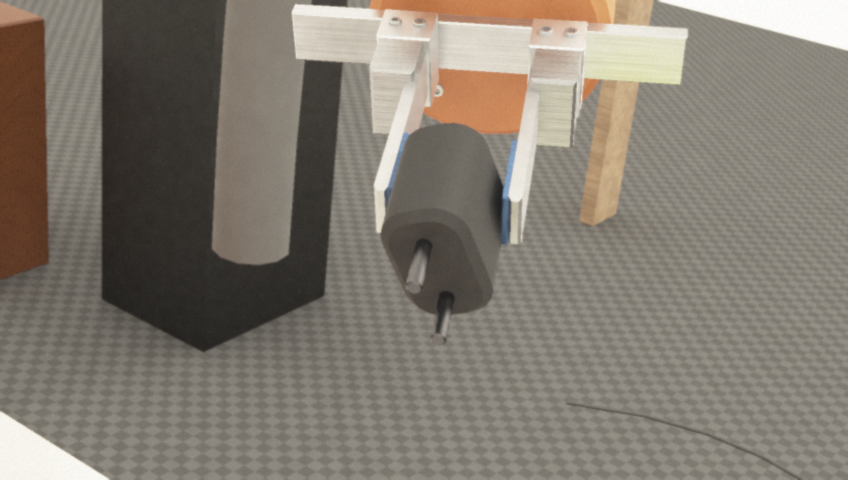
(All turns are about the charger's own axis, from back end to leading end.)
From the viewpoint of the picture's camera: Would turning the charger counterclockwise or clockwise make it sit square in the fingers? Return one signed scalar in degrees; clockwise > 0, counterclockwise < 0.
17

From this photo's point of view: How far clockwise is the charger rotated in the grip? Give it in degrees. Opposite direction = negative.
-17

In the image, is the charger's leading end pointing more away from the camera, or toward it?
toward

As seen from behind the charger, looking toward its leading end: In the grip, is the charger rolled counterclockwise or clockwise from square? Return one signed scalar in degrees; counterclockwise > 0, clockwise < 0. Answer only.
-17
